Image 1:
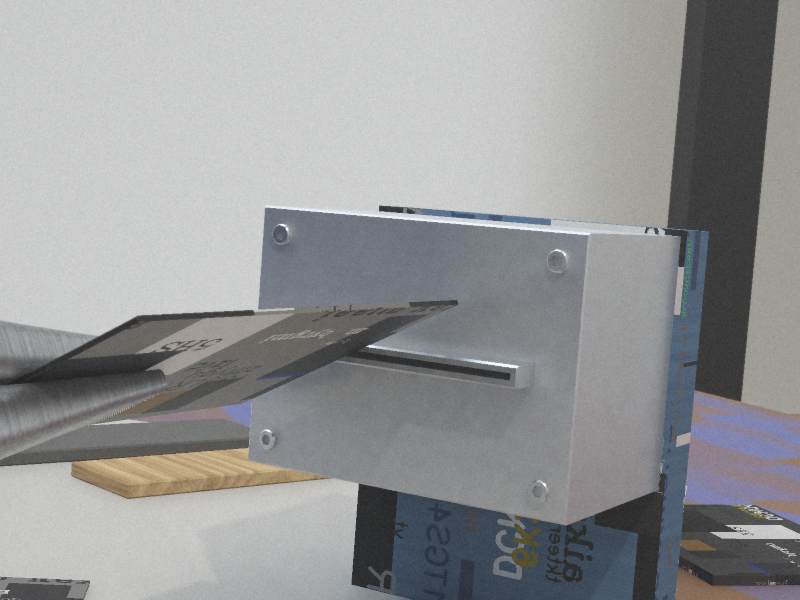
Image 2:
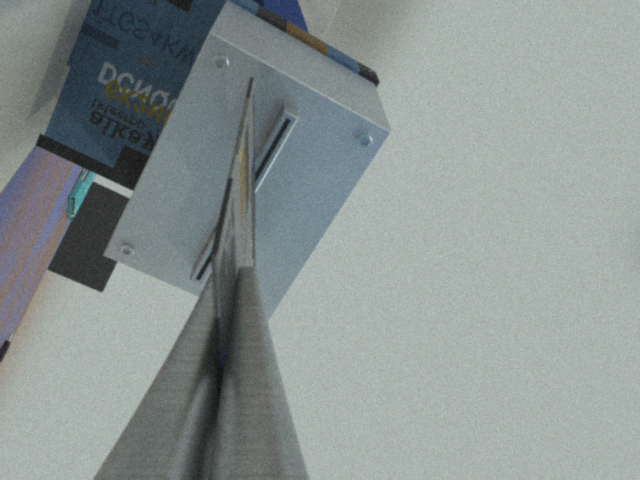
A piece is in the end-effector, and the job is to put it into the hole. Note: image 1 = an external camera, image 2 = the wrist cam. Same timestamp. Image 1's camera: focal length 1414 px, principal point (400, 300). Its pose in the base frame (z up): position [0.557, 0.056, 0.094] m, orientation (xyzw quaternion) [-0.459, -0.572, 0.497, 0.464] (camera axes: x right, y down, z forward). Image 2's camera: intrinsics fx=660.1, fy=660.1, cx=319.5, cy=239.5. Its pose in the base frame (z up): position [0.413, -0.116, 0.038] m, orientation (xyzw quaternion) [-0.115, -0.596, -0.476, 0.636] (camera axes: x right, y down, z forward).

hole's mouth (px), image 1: (381, 358)
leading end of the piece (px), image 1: (344, 354)
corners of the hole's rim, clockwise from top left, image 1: (270, 338), (505, 372), (504, 379), (270, 345)
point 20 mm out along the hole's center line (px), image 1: (322, 365)
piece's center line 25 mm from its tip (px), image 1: (266, 362)
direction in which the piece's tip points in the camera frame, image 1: [0.52, -0.02, 0.85]
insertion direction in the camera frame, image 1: [0.52, -0.03, 0.85]
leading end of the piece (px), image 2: (253, 179)
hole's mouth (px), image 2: (240, 204)
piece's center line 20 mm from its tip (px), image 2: (248, 213)
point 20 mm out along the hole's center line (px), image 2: (234, 240)
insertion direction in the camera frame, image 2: [-0.03, -0.48, 0.87]
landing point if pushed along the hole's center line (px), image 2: (253, 179)
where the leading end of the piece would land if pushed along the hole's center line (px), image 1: (345, 354)

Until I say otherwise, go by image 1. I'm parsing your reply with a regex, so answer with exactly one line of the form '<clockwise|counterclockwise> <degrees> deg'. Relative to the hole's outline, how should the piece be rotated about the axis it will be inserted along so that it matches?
clockwise 28 deg

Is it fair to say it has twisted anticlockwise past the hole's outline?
Yes

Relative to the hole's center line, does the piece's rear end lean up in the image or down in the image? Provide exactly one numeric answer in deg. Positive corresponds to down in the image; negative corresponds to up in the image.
0

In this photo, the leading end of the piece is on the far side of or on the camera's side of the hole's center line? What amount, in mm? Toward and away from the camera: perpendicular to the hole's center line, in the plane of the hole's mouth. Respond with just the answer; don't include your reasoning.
8.1 mm to the far side

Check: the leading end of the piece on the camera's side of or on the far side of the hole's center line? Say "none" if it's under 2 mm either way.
far side

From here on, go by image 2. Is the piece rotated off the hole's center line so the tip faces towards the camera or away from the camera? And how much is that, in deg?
0 degrees
